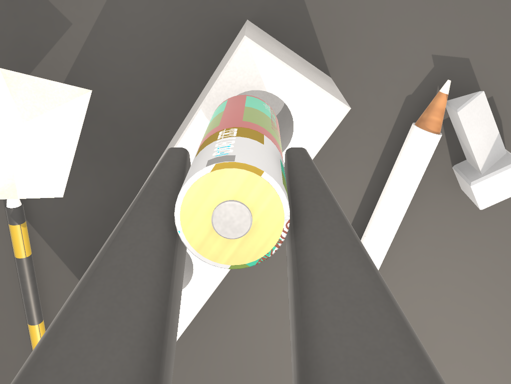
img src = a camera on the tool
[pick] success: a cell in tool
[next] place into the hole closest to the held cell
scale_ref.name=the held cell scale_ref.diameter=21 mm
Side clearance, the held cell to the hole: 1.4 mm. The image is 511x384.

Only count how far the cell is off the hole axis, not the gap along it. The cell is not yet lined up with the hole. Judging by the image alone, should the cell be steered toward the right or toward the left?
Toward the right
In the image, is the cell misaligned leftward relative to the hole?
Yes
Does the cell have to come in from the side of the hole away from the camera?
No
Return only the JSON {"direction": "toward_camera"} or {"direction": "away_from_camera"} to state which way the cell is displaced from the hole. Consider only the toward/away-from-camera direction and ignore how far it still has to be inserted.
{"direction": "toward_camera"}
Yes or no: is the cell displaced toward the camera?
Yes
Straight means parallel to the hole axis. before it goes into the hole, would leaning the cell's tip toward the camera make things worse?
no
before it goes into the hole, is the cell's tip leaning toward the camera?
no
